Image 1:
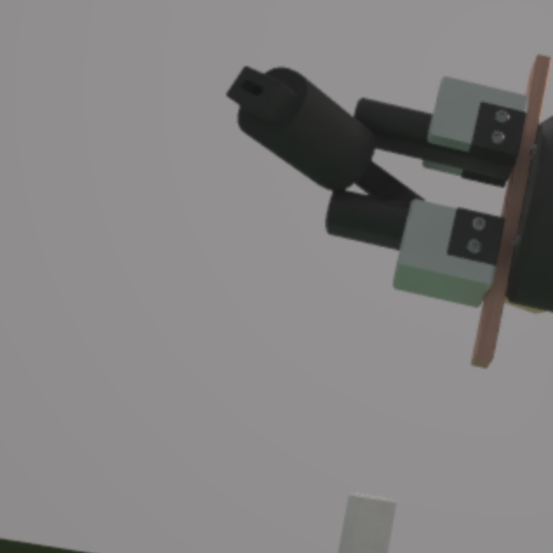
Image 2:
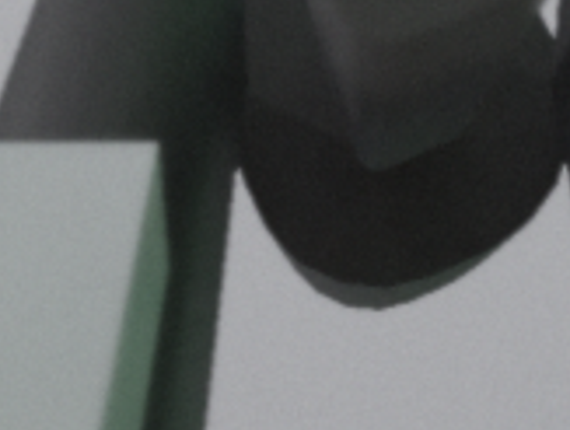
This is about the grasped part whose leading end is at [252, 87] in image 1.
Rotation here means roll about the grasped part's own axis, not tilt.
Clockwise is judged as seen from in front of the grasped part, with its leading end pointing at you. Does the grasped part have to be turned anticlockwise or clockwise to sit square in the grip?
Anticlockwise
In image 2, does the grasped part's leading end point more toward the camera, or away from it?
Away
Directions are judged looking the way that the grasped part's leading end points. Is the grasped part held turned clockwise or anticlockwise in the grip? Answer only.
Anticlockwise
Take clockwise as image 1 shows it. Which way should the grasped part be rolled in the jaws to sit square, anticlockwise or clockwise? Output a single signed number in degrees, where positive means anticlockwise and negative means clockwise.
22
